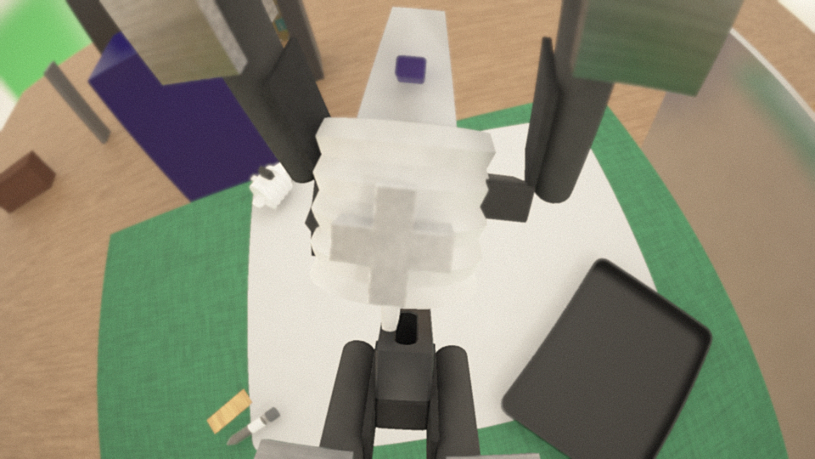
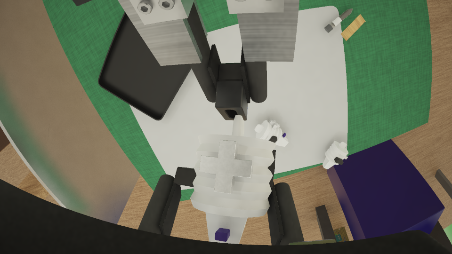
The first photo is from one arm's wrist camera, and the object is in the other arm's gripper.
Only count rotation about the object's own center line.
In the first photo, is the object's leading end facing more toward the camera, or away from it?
Away
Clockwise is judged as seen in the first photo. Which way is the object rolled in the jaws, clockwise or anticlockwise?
Anticlockwise
